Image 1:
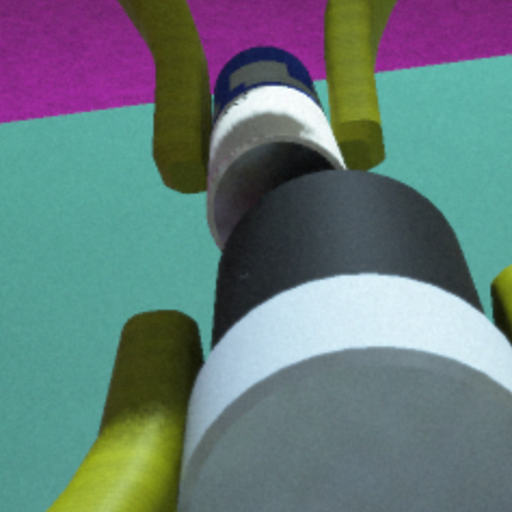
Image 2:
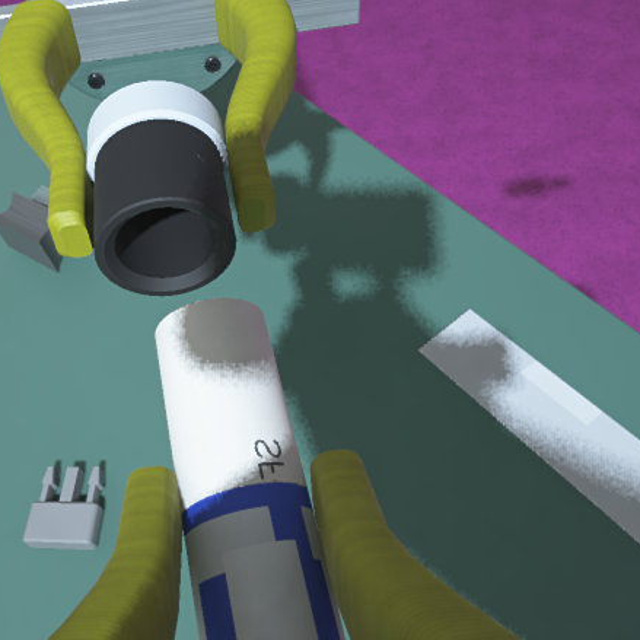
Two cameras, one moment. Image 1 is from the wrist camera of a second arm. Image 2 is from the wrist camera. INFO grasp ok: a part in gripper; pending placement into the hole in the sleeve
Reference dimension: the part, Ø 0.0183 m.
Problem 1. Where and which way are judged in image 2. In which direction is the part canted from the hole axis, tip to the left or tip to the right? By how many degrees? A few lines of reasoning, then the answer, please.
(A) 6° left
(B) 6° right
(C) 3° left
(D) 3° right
Tip at (209, 326)
30 mm back along its center line: (246, 511)
If it were straight, that would be at (233, 502)
The difference has a component of 12.4 px to the right
At about 7.22 px/mm, that's 12.4 / 7.22 = 1.7 mm
Its rear end leans asin(1.7 / 30) = 3° that way, so its tip points to the left
So: C
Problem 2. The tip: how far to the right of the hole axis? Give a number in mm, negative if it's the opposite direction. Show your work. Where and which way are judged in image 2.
Tip at (209, 326), hole at (166, 251)
Gap along the axis ≈ 18.6 mm
Pushed straight in, it lands at (198, 245)
Its miss has a component of 33.1 px to the right
Scale that way ≈ 5.45 px/mm
Offset = 33.1 / 5.45 = 6.1 mm
So: +6.1
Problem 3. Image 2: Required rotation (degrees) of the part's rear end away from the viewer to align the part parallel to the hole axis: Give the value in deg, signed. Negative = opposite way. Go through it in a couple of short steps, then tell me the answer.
If it were straight, the part would be seen about 53° from end-on
It's seen about 61° from end-on
Its rear end leans 61 - 53 = 8° away from the viewer, so its tip points toward the viewer
So: -8
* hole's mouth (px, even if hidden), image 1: (341, 283)
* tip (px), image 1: (280, 207)
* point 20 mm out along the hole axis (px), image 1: (330, 198)
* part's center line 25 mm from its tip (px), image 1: (272, 153)
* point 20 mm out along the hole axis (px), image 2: (174, 339)
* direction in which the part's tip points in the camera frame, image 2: [-0.17, -0.78, 0.60]
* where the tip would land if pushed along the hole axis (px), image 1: (283, 287)
